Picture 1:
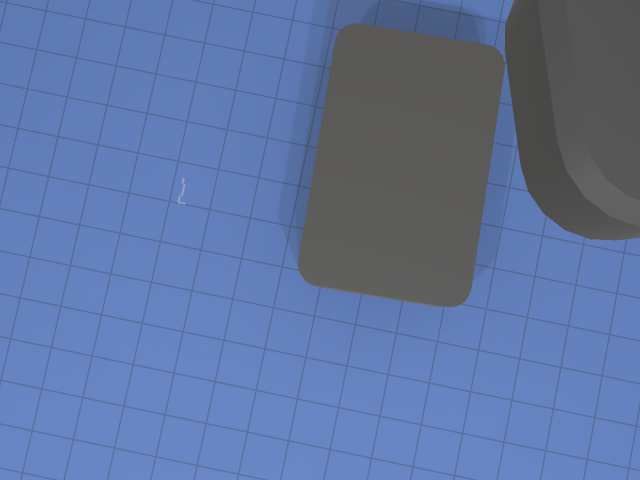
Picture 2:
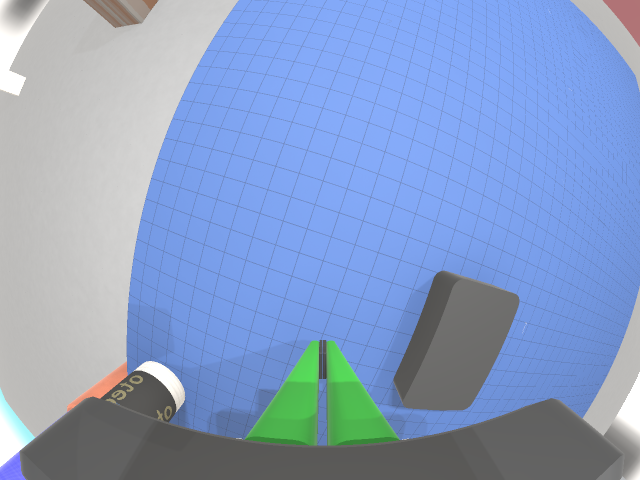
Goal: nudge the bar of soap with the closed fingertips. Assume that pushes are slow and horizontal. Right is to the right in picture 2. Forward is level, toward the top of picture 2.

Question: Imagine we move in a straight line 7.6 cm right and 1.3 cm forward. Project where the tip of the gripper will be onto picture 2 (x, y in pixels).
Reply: (458, 322)

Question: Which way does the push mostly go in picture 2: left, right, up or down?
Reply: right

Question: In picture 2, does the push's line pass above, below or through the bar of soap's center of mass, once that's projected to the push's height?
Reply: Above it

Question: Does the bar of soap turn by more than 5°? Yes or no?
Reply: Yes
